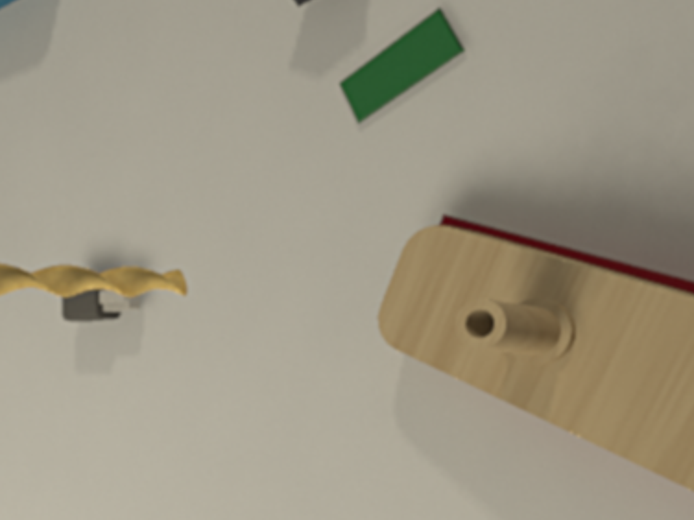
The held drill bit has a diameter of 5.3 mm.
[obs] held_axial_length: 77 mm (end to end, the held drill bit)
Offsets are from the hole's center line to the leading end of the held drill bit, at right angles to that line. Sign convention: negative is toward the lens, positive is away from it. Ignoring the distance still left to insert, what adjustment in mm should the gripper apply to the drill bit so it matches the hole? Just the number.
-2
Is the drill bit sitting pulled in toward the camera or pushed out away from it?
Pushed out away from the camera, 2 mm.
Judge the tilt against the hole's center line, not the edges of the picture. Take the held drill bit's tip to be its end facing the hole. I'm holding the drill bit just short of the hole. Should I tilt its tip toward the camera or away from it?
Toward the camera.
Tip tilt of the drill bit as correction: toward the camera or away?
As correction, the tip should be tilted 4° toward the camera.
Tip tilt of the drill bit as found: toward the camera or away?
As found, the tip is tilted 4° away from the camera.
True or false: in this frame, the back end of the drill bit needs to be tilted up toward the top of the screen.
True
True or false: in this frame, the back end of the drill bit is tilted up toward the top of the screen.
False
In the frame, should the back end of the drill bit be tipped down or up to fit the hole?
up
